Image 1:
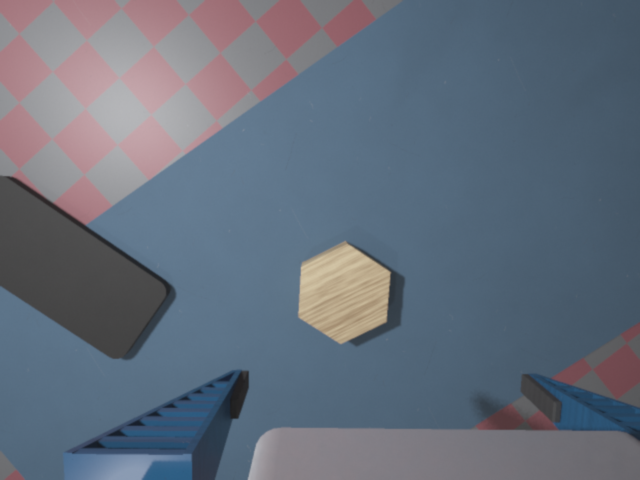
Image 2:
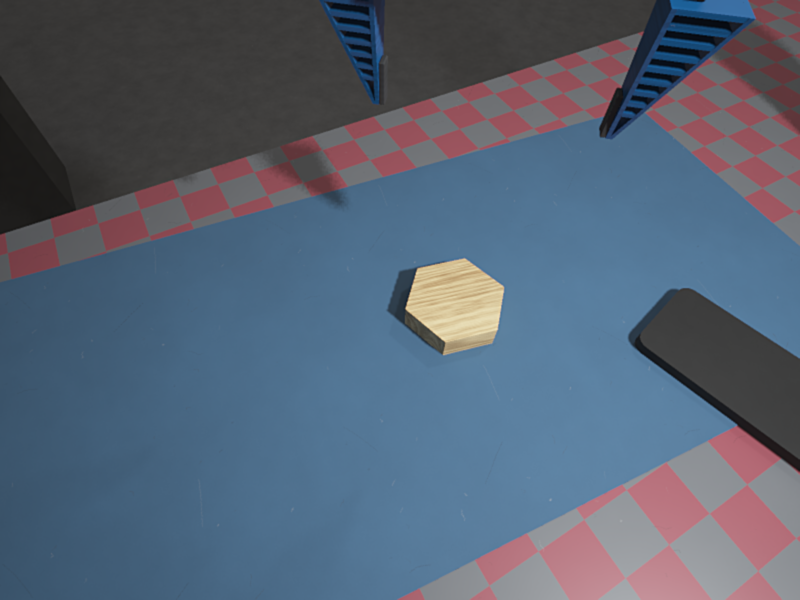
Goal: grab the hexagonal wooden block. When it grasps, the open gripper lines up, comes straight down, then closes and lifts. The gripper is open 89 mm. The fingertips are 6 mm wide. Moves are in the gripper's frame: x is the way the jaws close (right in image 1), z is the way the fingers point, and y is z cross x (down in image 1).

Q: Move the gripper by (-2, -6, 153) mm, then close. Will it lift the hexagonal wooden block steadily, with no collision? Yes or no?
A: Yes

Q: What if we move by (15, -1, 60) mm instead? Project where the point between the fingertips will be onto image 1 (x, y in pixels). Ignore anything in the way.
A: (393, 321)

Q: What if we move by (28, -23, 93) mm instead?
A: (408, 262)

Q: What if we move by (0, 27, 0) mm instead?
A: (382, 457)

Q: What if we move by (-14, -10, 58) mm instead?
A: (334, 302)
